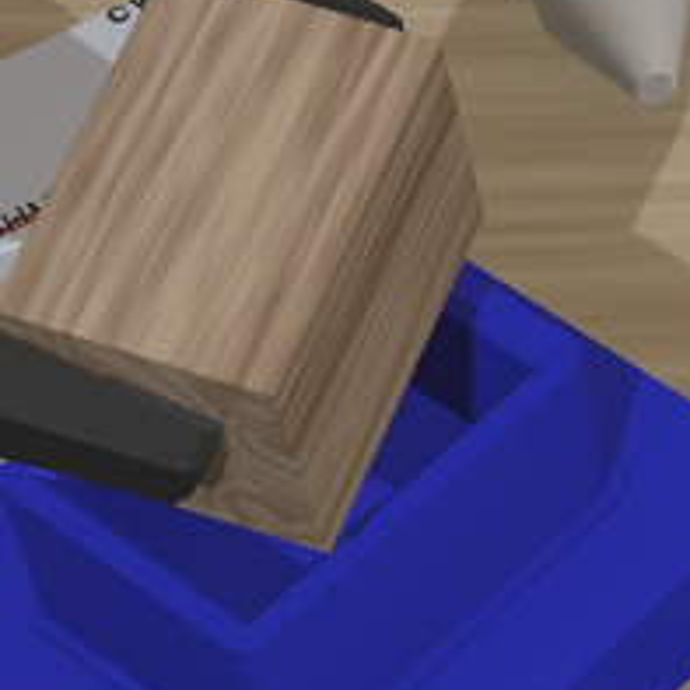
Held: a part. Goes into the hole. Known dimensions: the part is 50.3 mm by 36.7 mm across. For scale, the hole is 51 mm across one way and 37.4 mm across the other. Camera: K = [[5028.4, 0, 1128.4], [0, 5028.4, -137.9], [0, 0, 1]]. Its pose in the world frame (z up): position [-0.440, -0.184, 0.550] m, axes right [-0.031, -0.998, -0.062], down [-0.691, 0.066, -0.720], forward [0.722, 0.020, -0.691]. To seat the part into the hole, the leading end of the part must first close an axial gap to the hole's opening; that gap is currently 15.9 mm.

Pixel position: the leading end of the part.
(276, 340)
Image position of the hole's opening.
(291, 413)
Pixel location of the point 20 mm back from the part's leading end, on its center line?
(251, 267)
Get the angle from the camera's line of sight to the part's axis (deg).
28.5 deg
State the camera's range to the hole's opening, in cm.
66.5 cm
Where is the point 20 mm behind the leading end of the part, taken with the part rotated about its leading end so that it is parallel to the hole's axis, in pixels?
(247, 235)
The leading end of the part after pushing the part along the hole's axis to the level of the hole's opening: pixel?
(298, 420)
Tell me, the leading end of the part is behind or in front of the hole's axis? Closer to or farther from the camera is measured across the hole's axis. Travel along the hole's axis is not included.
in front
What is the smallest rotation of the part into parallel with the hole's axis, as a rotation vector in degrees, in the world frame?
[-2, 14, 0]
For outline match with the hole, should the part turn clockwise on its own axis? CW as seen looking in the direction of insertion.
yes
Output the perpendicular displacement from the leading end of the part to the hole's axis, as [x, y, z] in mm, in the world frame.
[1.3, 1.0, 0.0]
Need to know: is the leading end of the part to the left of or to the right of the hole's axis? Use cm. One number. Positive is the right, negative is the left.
0.06
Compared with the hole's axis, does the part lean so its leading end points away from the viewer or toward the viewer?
away
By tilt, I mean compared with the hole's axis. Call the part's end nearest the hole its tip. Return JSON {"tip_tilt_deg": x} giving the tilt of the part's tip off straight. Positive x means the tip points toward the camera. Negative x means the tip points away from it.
{"tip_tilt_deg": -14.2}
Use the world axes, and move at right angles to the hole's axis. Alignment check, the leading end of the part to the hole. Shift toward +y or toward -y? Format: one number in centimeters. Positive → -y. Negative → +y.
-0.10
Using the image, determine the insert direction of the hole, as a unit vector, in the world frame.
[0.00, 0.00, -1.00]
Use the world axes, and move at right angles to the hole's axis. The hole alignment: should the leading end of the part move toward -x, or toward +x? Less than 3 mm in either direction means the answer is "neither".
neither
